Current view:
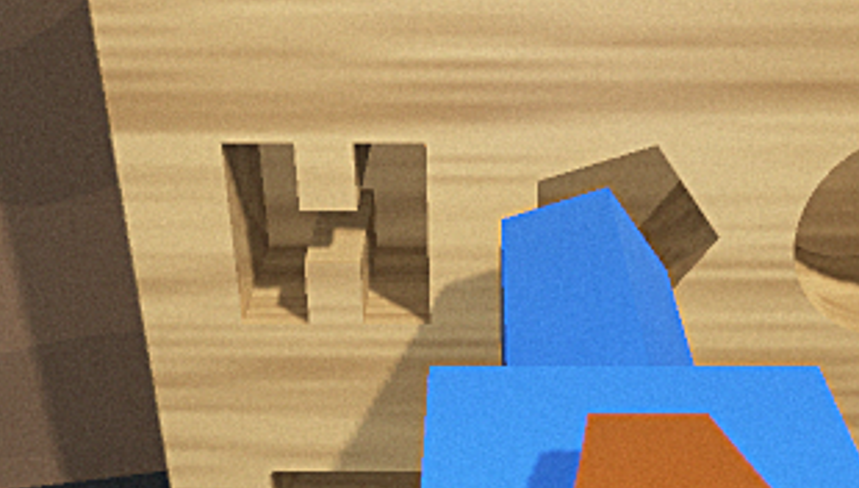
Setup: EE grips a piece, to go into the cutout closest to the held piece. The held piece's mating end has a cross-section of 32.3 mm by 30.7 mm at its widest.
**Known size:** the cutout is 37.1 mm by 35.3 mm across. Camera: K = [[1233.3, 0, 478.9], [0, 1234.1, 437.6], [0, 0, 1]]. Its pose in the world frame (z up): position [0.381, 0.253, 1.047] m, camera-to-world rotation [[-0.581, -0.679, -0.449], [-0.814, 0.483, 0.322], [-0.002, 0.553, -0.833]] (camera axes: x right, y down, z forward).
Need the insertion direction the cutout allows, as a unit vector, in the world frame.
[0.00, 0.00, -1.00]

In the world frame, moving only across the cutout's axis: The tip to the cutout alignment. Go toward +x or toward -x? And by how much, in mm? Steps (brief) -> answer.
Move to the right ≈ 9.1 mm, along [-0.39, -0.92, 0.00]
Move away from the viewer ≈ 1.0 mm, along [-0.92, 0.39, 0.00]
x: 9.1 × -0.39 + 1.0 × -0.92 = -4.5 mm
=> -x, 4.5 mm

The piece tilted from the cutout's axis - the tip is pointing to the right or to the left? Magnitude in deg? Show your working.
Tip at x=574, y=269
30 mm back along its center line: x=586, y=348
If it were straight, that would be at x=586, y=349
The difference has a component of 0.7 px to the right
At about 6.1 px/mm, that's 0.7 / 6.1 = 0.1 mm
Its rear end leans asin(0.1 / 30) = 0° that way
=> 0 deg

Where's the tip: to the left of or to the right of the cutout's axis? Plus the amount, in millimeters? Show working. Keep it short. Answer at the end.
Tip at x=574, y=269, cutout at x=618, y=237
Gap along the axis ≈ 12.1 mm
Pushed straight in, it lands at x=570, y=242
Its miss has a component of 47.6 px to the left
Scale that way ≈ 5.22 px/mm
Offset = 47.6 / 5.22 = 9.1 mm
=> left, 9.1 mm

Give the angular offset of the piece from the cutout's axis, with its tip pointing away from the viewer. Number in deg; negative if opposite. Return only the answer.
0
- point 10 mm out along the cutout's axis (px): x=623, y=260
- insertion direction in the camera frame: [0.00, -0.55, 0.83]
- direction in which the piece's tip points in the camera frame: [0.00, -0.55, 0.84]
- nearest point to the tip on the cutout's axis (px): x=624, y=265
